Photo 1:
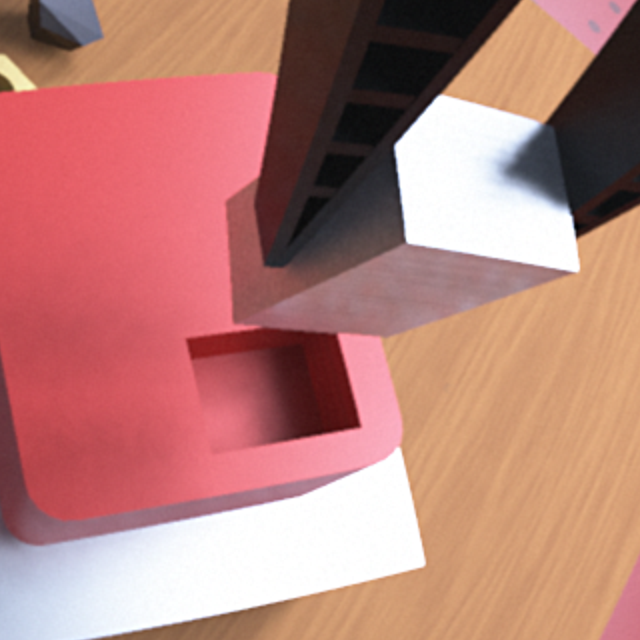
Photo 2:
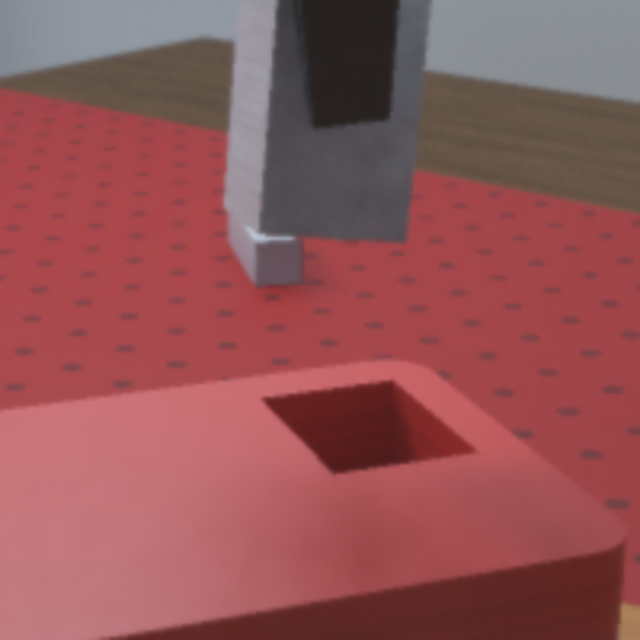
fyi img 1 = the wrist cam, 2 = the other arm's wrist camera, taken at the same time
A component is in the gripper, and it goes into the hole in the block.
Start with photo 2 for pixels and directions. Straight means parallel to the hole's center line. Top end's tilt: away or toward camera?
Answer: away

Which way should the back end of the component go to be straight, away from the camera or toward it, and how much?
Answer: Toward the camera, 9 degrees.

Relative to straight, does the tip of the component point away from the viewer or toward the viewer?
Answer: toward

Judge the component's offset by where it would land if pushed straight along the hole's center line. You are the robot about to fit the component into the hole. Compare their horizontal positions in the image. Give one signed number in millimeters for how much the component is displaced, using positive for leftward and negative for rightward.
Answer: +6.9 mm

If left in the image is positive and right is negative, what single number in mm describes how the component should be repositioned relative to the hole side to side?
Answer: -6.9 mm

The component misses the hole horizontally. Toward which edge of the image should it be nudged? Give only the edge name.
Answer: right

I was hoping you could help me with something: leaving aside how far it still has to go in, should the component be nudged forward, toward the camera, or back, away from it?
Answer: back

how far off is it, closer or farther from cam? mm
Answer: closer, 6.7 mm

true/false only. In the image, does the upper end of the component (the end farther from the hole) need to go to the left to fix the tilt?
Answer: true

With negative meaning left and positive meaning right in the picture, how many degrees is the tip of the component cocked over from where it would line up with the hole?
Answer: -5°
